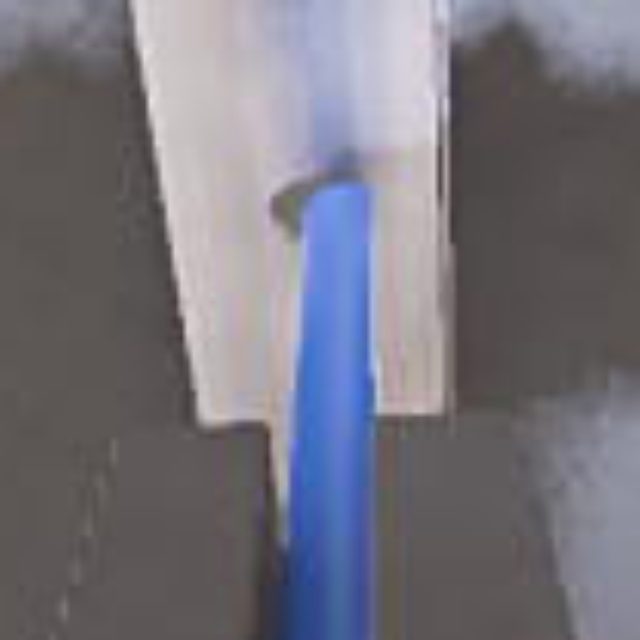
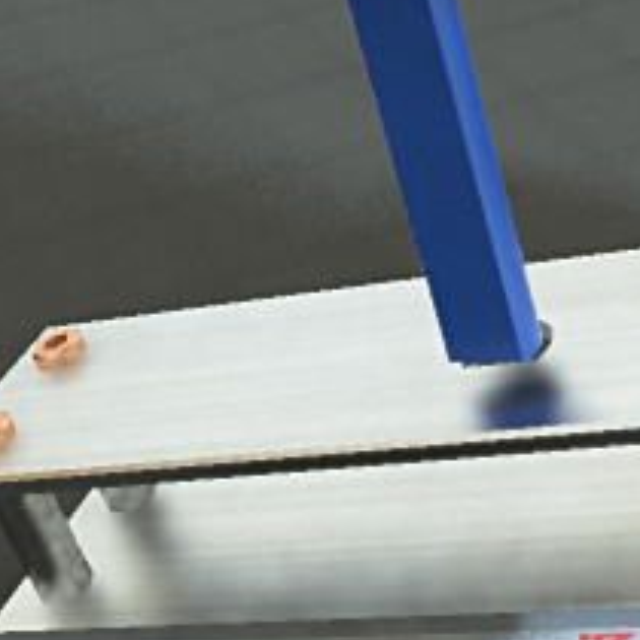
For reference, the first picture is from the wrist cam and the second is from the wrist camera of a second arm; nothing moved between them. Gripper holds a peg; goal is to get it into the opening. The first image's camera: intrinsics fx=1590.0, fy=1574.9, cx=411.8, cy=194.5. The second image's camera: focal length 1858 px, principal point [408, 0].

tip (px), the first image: [348, 219]
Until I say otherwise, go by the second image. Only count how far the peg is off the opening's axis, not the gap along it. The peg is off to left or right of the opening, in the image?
Left
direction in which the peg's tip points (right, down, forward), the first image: [-0.03, -0.52, 0.85]
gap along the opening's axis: 2.0 mm
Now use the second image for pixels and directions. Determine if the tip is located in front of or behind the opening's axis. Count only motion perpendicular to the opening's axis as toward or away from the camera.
in front
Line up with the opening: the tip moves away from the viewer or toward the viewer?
away
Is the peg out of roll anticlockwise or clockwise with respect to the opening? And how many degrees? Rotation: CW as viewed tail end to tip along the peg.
0°
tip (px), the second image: [495, 348]
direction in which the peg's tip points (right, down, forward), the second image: [0.24, 0.91, 0.34]
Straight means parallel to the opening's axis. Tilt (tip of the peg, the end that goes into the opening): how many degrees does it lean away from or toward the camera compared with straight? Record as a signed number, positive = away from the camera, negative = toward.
2°
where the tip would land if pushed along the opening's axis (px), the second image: [504, 370]
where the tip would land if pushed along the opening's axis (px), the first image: [347, 205]
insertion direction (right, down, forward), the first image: [-0.06, -0.61, 0.79]
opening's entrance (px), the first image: [312, 214]
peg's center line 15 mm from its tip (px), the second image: [447, 170]
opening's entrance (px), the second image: [507, 347]
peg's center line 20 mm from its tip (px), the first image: [346, 369]
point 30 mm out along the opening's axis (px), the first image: [316, 487]
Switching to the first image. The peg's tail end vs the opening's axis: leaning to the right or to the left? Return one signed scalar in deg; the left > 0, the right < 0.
2
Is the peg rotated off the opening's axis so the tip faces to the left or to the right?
right
